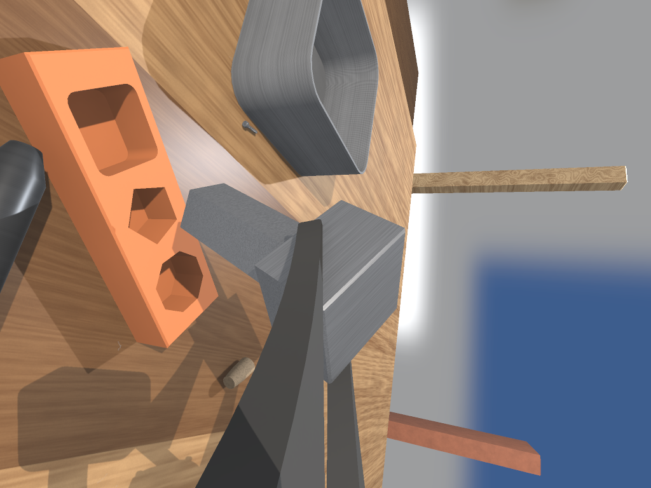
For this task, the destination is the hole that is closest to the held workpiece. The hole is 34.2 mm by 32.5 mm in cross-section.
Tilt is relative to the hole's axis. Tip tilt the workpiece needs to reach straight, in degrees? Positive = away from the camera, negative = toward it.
-13.6°

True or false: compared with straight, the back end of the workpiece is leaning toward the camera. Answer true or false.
true

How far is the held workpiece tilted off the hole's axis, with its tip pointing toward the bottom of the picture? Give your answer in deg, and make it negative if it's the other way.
-20.9

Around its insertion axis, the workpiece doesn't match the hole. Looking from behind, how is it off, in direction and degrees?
Counter-clockwise by 9.9°

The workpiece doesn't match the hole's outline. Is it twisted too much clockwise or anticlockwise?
anticlockwise

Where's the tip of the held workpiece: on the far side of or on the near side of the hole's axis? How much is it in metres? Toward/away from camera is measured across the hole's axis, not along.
0.006 m to the far side

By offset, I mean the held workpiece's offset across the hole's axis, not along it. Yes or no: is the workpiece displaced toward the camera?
No

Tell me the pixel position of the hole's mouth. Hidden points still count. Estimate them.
[153, 213]

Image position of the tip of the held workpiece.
[206, 209]

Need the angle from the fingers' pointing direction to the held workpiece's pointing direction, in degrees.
48.8

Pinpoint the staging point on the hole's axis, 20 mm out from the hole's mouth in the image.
[180, 213]

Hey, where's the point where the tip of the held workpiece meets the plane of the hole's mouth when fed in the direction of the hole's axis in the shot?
[161, 209]
